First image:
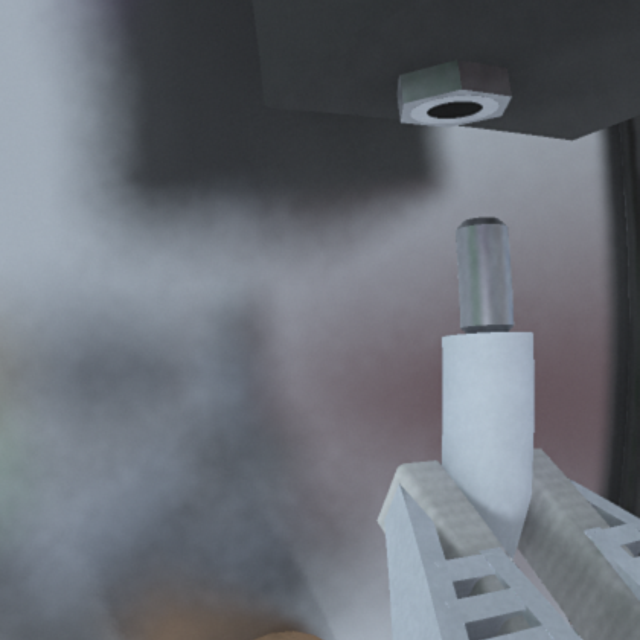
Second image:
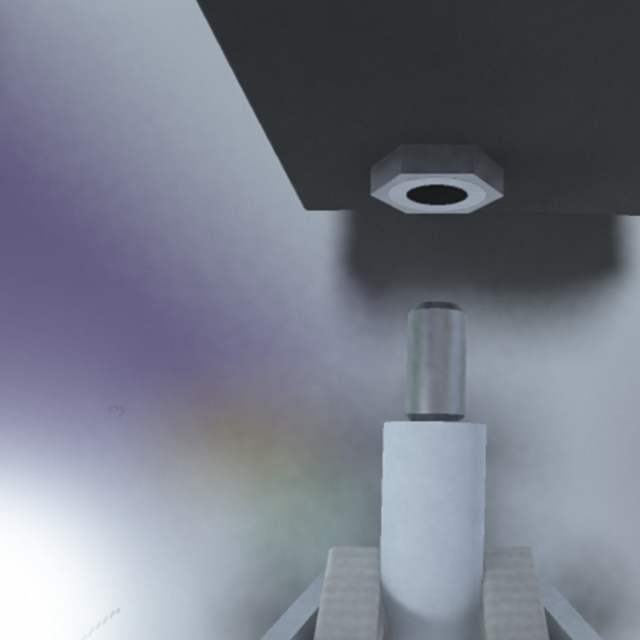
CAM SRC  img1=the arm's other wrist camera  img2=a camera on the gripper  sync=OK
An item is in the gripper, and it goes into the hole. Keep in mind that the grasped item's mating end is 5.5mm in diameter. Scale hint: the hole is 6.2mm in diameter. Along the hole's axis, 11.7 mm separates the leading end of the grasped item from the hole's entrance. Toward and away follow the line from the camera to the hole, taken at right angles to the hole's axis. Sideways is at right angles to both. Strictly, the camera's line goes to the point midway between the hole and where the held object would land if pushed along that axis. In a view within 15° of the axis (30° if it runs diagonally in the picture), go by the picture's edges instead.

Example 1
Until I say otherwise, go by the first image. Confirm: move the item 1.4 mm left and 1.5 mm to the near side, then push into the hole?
Not yet. That move goes the wrong way. Move the item 1.4 mm left and 1.5 mm to the far side. Then slide it straight in.
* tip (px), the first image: (480, 220)
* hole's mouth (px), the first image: (454, 109)
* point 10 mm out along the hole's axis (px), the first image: (466, 207)
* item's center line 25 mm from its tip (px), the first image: (486, 483)
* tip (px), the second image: (437, 305)
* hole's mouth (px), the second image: (437, 194)
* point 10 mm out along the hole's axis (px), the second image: (436, 292)
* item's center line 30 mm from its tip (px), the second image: (430, 629)
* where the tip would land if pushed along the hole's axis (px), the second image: (438, 187)
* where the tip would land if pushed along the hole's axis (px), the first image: (467, 104)
